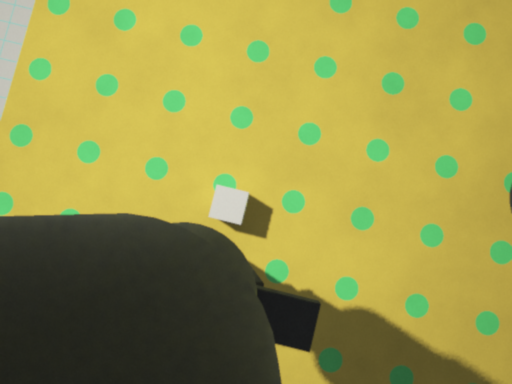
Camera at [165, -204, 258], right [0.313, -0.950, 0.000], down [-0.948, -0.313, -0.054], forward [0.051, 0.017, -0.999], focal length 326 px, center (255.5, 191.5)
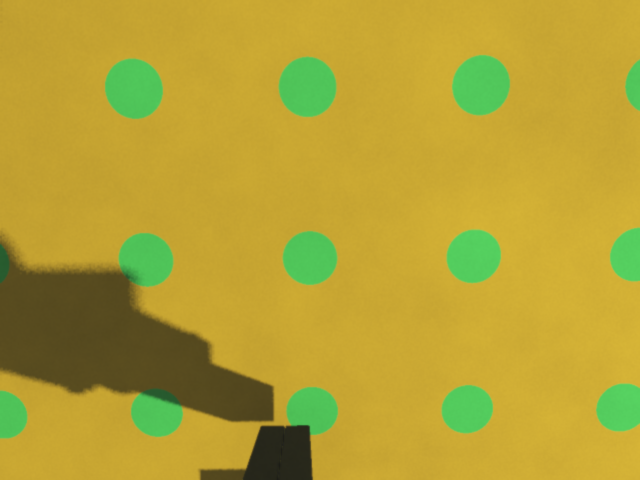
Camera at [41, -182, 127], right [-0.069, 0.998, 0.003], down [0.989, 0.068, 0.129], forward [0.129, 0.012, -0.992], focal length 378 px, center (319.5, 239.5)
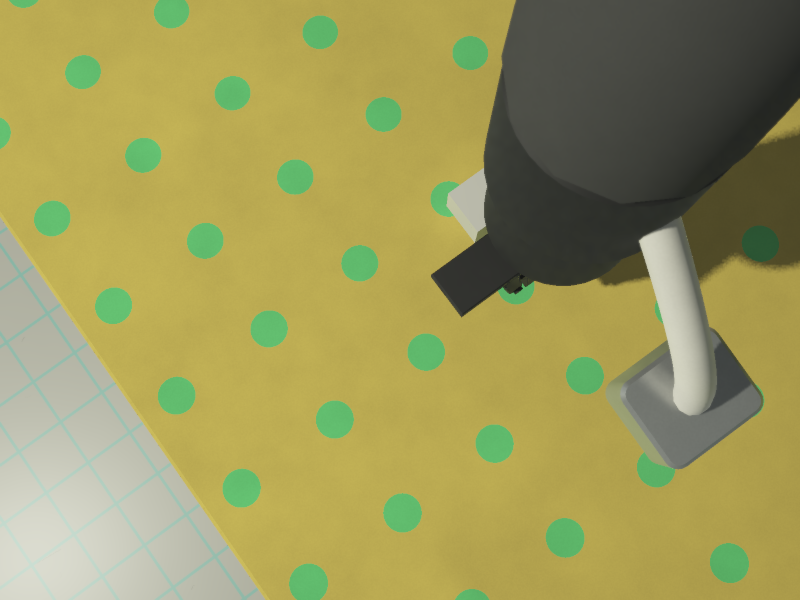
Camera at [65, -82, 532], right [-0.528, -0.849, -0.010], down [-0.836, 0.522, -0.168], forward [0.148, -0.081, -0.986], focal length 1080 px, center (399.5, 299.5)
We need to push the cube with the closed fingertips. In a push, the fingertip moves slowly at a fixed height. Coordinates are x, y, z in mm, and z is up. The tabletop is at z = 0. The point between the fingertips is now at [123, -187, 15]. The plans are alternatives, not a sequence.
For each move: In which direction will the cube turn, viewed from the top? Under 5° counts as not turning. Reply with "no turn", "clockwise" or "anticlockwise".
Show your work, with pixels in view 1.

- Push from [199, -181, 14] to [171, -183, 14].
Center of mass: [230, 204]
Path: [241, 156] to [232, 193]
The line of the push goes through the center of mass.
That leaves almost no lever to turn it.
Answer: no turn

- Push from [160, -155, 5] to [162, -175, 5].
Center of mass: [230, 204]
Path: [194, 195] to [219, 202]
The line of the push goes through the center of mass.
That leaves almost no lever to turn it.
Answer: no turn

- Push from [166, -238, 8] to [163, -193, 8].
Center of mass: [230, 204]
Path: [298, 222] to [241, 208]
The line of the push goes through the center of mass.
That leaves almost no lever to turn it.
Answer: no turn

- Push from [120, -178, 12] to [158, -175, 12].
Center of mass: [230, 204]
Path: [203, 256] to [216, 206]
Looking along the push, its line passes 10 mm left of the center of mass.
Pushing on the left turns it clockwise.
Answer: clockwise

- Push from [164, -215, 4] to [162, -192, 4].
Center of mass: [230, 204]
Path: [268, 215] to [240, 208]
Looking along the push, its line passes 1 mm left of the center of mass.
That leaves almost no lever to turn it.
Answer: no turn

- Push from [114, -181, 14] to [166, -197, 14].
Center of mass: [230, 204]
Path: [205, 266] to [247, 205]
Looking along the push, its line passes 11 mm right of the center of mass.
Pushing on the right turns it counterclockwise.
Answer: anticlockwise
